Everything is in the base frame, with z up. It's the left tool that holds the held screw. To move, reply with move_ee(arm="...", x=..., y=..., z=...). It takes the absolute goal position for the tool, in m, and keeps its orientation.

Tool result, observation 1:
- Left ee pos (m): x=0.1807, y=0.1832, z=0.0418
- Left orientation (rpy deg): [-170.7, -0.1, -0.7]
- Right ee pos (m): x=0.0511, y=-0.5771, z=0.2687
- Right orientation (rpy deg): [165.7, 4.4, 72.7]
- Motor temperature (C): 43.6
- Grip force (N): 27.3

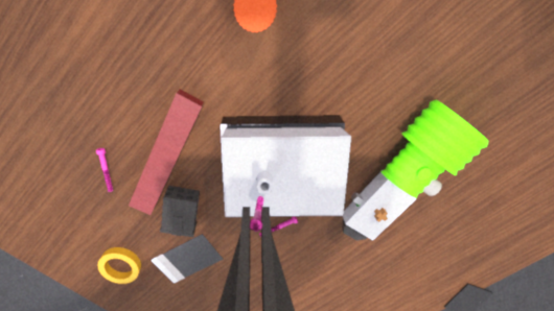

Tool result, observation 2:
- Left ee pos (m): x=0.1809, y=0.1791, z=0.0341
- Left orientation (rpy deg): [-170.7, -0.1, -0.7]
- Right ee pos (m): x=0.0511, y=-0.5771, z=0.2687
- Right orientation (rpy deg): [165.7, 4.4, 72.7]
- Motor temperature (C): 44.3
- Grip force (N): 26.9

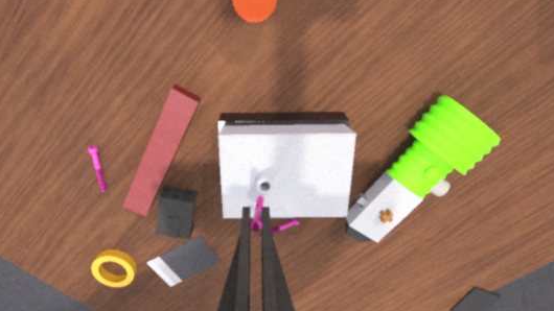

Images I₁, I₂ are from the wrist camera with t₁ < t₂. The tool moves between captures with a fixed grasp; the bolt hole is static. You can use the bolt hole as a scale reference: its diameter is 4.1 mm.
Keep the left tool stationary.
move_ee(arm="left", x=0.1809, y=0.1791, z=0.0341)

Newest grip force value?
26.9 N
